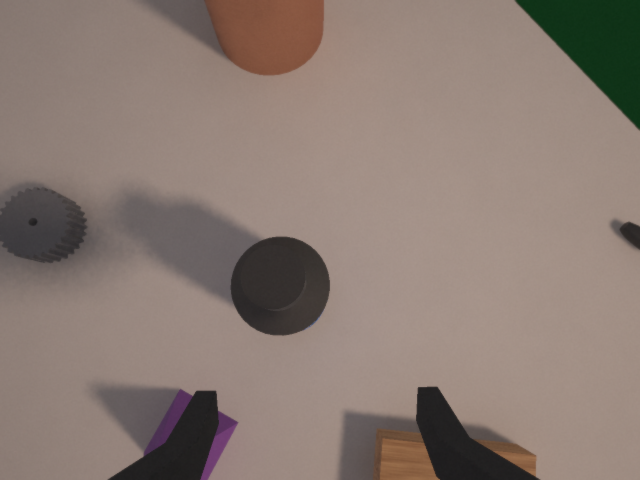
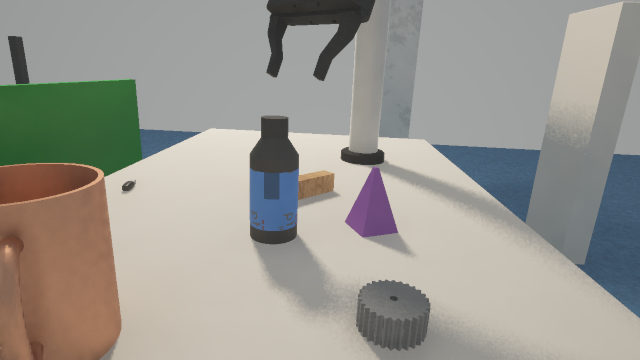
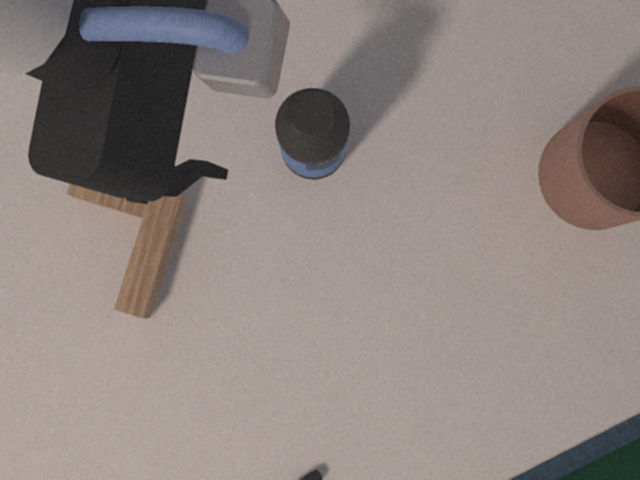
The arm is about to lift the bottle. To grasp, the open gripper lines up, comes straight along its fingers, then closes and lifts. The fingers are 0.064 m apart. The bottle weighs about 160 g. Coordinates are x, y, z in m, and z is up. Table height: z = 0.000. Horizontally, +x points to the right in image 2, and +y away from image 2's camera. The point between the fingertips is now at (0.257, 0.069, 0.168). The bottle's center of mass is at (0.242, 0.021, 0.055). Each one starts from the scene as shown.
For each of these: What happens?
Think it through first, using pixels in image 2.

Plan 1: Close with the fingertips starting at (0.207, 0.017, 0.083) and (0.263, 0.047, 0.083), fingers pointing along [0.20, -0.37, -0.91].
Open fingertips: (240, 160) and (296, 156)
Their height above the table: 0.083 m
Way in: clear.
The fingers overlap it by 0.021 m from their tips.
Width at the pads: 0.048 m
Once gripped, the pads press on it about 20° from head-on.
Weight: about 160 g
Center of mass: (274, 187)
The pads can hold that.
Answer: It's held firmly, and lifts cleanly.

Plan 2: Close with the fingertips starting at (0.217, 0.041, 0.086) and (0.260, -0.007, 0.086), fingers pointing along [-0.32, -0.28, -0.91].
Open fingertips: (254, 153) and (289, 165)
Their height above the table: 0.086 m
Way in: clear.
The fingers overlap it by 0.047 m from their tips.
Width at the pads: 0.050 m
Once gripped, the pads press on it head-on.
Weight: about 160 g
Center of mass: (274, 187)
The pads can hold that.
Answer: It's held firmly, and lifts cleanly.

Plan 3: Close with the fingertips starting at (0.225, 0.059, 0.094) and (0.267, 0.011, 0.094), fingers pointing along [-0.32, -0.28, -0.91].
Open fingertips: (263, 143) and (298, 154)
Their height above the table: 0.094 m
Way in: clear.
The fingers overlap it by 0.016 m from their tips.
They meet a corner or a slope.
That's too steep for friction to hold.
Answer: It slips out of the fingers as they lift.
